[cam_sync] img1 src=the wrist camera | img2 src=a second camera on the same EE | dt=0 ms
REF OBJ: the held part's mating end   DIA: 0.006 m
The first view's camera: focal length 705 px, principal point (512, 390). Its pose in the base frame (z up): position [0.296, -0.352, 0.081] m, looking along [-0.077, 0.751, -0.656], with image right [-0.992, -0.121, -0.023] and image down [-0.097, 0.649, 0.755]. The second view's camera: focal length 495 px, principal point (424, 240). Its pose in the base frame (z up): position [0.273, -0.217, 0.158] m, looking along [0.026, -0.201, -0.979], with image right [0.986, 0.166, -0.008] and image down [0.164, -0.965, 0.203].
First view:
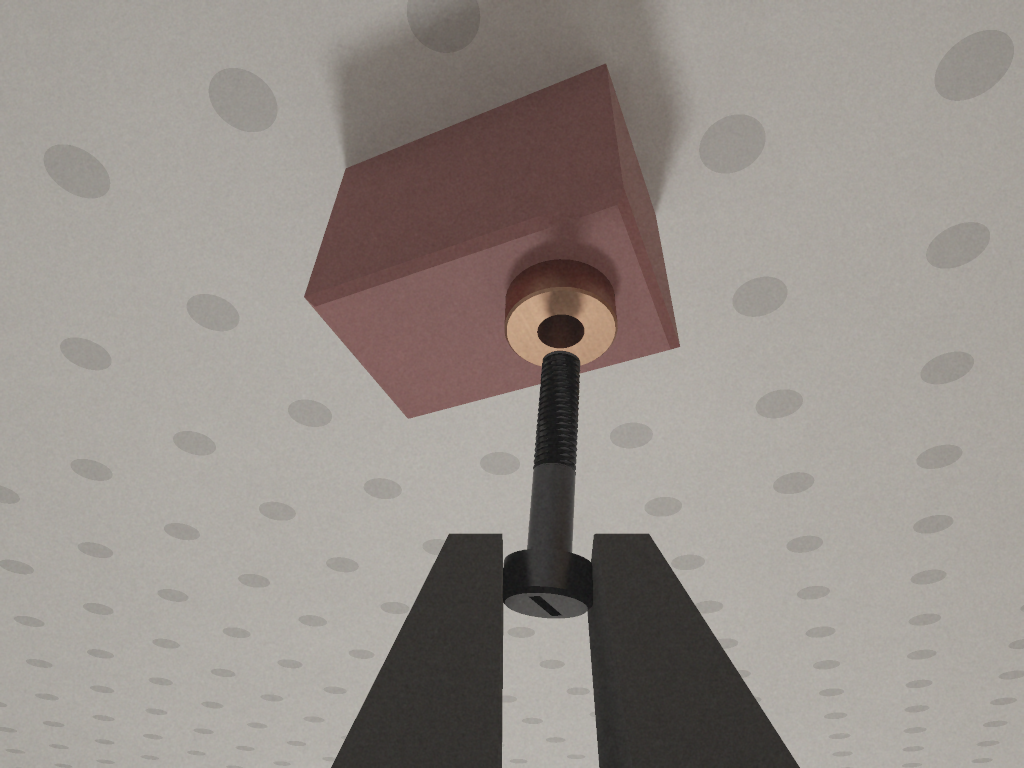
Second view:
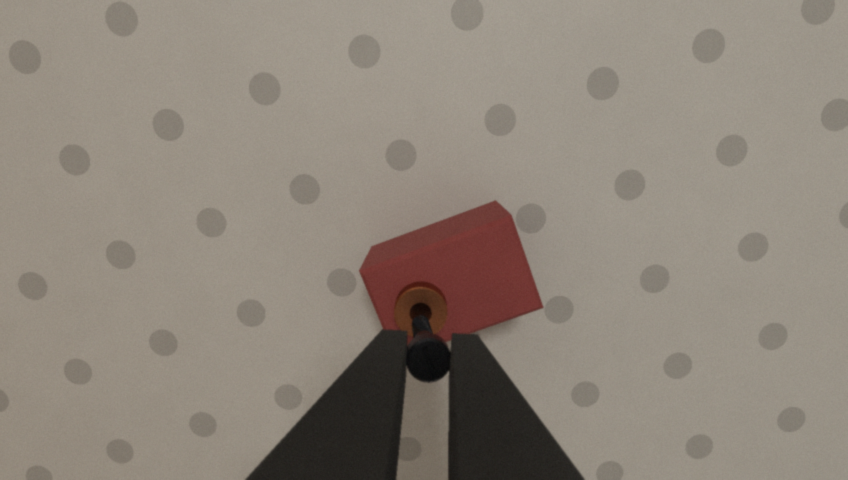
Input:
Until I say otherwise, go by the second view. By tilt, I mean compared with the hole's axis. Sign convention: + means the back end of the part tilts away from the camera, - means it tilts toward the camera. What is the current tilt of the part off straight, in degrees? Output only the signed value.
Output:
-7.5
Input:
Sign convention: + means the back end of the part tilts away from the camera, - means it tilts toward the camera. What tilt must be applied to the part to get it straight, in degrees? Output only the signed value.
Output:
+7.5
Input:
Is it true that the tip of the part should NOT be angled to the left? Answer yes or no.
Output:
yes
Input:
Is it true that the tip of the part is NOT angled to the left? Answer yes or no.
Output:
no
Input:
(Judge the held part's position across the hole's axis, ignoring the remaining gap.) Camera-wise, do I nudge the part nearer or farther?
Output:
nearer
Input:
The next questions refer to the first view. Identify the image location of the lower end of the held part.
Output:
(561, 361)
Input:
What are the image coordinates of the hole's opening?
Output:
(560, 331)
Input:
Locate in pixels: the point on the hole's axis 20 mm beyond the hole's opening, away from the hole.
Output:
(563, 431)
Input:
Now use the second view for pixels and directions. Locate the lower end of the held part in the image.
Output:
(420, 324)
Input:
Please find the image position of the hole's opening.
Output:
(420, 313)
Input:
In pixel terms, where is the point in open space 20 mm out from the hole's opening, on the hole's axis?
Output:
(419, 336)
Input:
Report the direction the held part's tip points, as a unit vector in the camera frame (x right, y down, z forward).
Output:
[-0.06, -0.08, 1.00]
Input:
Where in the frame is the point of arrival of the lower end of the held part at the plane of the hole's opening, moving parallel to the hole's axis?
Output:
(420, 316)
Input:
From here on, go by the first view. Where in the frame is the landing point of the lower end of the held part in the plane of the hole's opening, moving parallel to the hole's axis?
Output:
(560, 327)
